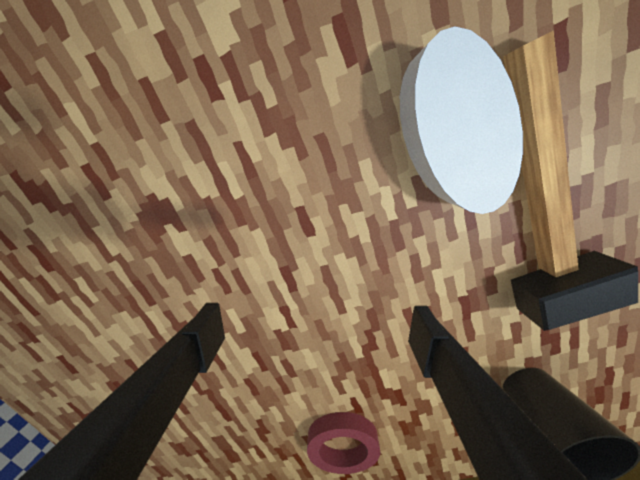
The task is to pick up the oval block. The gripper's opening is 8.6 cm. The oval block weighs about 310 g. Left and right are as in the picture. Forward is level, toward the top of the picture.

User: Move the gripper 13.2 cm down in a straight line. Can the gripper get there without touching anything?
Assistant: Yes
